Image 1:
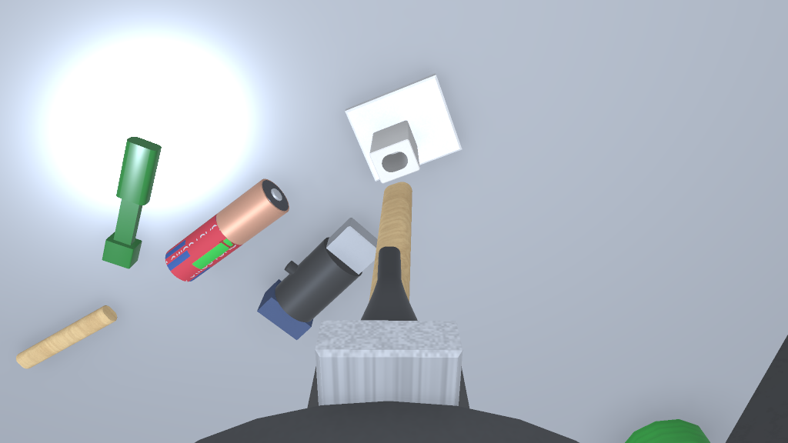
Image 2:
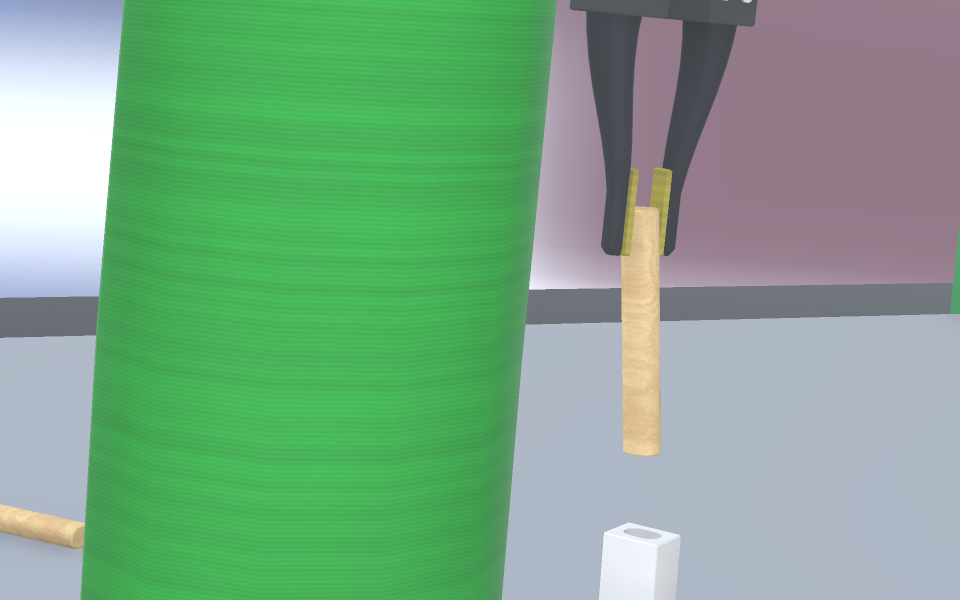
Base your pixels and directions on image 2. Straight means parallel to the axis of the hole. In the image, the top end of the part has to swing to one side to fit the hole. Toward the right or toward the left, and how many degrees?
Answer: Toward the right, 5°
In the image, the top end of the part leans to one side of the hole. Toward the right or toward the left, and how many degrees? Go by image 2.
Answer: Toward the left, 5°
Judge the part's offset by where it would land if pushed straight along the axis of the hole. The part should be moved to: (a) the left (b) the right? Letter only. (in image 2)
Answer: b
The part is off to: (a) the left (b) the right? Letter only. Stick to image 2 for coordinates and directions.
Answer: a
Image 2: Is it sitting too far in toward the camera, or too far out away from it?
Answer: Too far in toward the camera
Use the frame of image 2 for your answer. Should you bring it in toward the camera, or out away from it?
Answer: Out away from it
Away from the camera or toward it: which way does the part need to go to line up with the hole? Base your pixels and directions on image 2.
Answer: away
